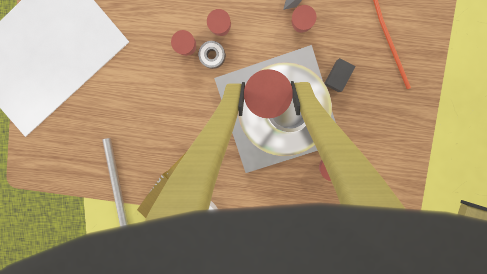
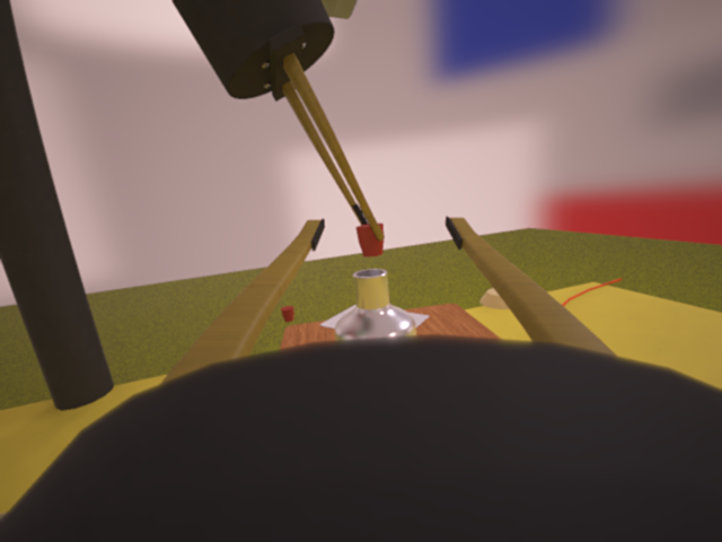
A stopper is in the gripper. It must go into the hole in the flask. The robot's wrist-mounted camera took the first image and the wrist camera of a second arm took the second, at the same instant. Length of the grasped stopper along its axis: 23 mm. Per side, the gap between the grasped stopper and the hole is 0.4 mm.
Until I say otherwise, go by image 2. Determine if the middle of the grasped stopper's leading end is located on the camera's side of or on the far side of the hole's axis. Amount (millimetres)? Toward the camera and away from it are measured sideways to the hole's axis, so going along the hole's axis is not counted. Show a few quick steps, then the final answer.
Leading end at [373, 254], hole at [369, 273]
Gap along the axis ≈ 10.8 mm
Pushed straight in, it lands at [374, 268]
Its miss has a component of 4.3 px away from the camera
Scale that way ≈ 0.31 px/mm
Offset = 4.3 / 0.31 = 13.9 mm
Answer: far side, 13.9 mm
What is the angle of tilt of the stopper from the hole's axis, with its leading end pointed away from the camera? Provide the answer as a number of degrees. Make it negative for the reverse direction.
0
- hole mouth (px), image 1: [290, 109]
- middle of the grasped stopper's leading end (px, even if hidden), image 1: [267, 95]
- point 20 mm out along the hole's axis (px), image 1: [293, 108]
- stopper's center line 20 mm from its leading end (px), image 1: [268, 94]
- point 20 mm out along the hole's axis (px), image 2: [367, 246]
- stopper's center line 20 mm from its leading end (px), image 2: [369, 229]
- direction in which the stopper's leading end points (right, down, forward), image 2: [0.13, 0.96, 0.24]
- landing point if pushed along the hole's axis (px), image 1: [266, 96]
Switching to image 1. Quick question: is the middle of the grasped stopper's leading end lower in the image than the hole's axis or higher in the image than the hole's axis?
higher
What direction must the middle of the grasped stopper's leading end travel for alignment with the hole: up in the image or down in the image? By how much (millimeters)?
down, 7.1 mm
